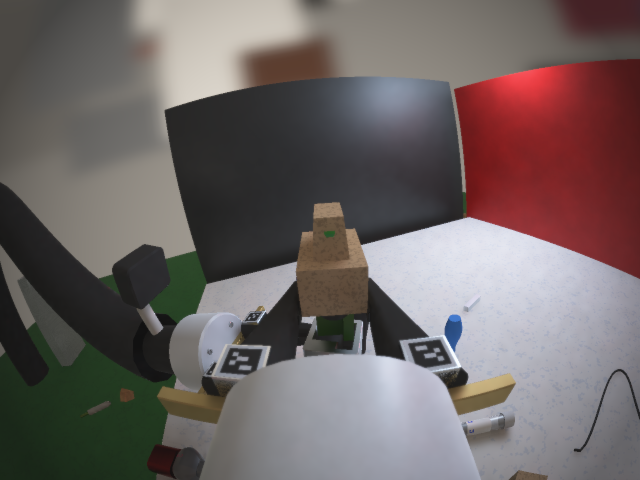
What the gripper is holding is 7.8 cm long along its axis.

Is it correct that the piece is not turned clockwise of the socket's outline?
Yes
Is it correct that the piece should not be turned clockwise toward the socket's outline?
No
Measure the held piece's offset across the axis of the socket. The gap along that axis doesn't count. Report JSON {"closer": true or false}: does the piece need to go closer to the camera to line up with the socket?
{"closer": true}
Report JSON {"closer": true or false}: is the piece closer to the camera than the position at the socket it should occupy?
{"closer": false}
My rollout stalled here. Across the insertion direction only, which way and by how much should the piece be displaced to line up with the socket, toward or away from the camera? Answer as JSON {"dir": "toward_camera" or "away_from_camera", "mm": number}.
{"dir": "toward_camera", "mm": 3.3}
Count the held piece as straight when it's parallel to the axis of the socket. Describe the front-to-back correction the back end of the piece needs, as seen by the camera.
Leaning away from the camera
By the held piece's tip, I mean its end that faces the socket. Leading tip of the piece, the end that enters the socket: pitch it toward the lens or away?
Toward the lens
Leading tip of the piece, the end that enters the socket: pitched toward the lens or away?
Away
